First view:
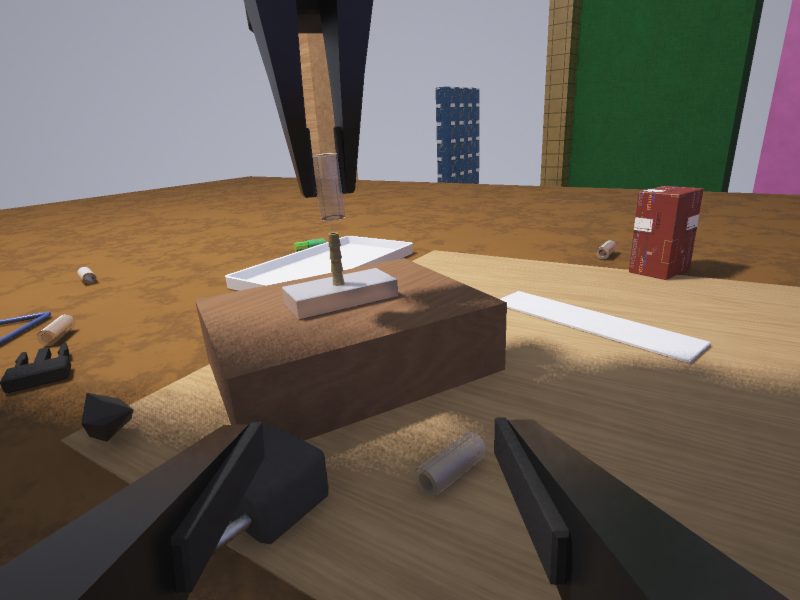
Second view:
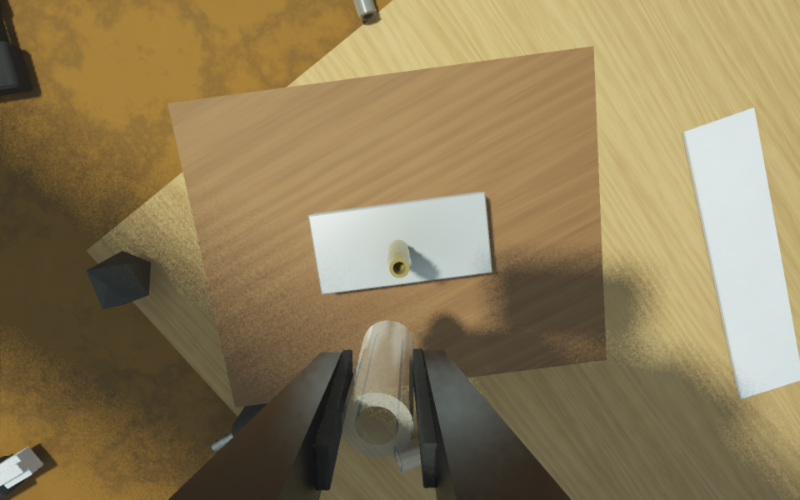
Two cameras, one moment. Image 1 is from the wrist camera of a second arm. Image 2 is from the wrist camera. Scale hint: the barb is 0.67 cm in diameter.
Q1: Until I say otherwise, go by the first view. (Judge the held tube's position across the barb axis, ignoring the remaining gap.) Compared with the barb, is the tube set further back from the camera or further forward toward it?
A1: Further forward
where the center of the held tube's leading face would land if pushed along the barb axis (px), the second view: x=389, y=326
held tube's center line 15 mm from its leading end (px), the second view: x=383, y=378
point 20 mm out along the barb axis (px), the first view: x=329, y=194
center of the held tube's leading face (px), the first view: x=333, y=217
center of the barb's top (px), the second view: x=399, y=268
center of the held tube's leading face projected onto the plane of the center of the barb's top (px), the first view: x=335, y=240
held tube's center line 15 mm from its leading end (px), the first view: x=328, y=186
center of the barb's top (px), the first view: x=333, y=233
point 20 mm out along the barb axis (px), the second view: x=400, y=289

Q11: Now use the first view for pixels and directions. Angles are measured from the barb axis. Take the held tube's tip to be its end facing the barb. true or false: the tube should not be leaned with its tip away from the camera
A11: true

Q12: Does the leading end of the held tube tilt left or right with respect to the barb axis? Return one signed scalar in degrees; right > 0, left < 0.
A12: 2
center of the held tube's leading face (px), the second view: x=388, y=343

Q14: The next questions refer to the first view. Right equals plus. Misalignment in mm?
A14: 1 mm

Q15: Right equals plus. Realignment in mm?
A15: -1 mm

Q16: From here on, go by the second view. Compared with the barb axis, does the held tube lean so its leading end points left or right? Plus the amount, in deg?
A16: right, 3 deg
